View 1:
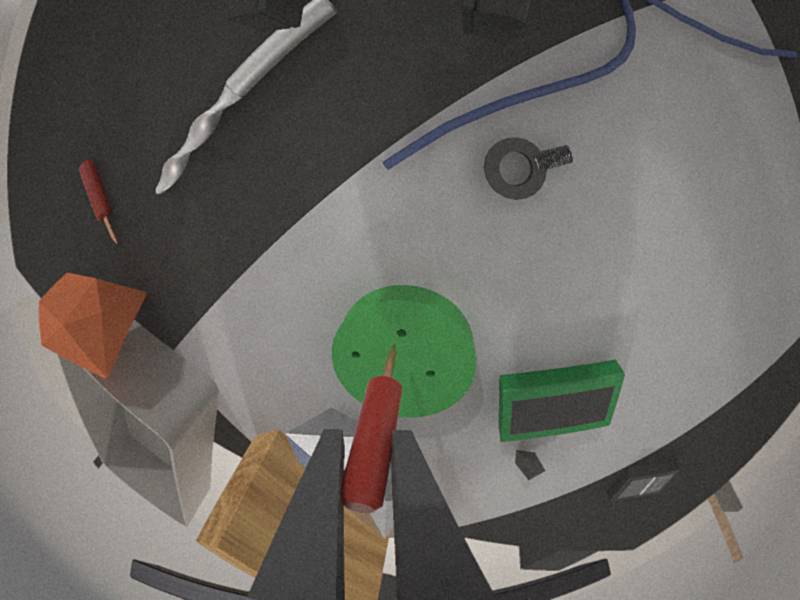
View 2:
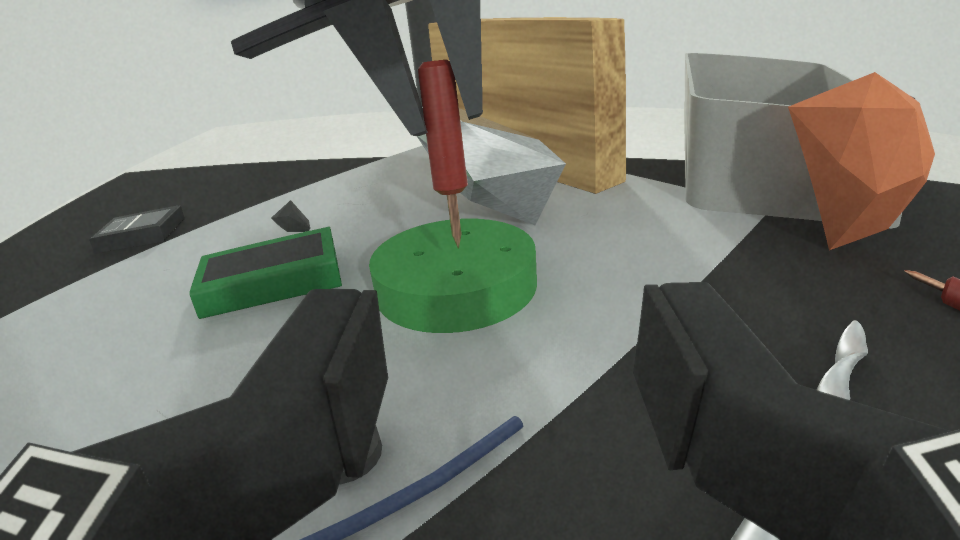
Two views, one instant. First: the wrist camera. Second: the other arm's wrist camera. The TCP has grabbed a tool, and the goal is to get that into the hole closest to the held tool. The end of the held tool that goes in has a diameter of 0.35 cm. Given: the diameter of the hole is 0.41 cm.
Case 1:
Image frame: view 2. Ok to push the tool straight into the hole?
Not yet. Swing the tool's tail end 8° toward the viewer, pivoting on its leading end. Move the tool 1.4 mm to the left and 0.7 mm away from the viewer. Then slide it straight in.
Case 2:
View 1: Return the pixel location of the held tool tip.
[394, 344]
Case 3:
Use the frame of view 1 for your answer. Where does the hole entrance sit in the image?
[401, 333]
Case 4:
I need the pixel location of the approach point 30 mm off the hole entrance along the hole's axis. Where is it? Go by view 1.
[389, 378]
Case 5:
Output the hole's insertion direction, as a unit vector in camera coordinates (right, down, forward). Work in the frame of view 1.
[0.13, -0.43, 0.90]
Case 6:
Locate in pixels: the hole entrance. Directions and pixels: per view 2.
[457, 272]
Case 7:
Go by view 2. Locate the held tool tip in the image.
[458, 248]
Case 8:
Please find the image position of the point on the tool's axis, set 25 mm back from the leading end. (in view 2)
[449, 180]
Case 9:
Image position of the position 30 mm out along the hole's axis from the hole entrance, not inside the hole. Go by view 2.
[448, 196]
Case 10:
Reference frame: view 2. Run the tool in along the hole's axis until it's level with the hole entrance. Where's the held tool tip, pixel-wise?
[461, 272]
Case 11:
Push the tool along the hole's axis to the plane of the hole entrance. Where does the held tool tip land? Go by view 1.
[397, 331]
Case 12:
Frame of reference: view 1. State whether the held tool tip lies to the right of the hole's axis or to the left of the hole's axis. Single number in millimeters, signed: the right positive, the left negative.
-1.5
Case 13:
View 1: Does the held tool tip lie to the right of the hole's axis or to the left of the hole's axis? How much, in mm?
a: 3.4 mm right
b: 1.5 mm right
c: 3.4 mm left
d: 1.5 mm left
d
